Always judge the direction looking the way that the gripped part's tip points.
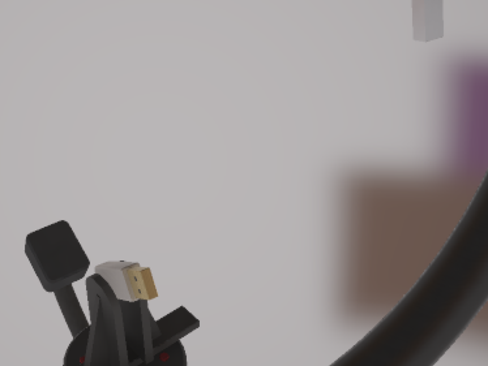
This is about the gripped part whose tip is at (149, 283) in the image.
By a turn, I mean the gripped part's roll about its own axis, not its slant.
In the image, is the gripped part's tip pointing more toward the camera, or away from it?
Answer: Toward

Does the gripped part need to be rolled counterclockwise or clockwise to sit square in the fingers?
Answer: Clockwise
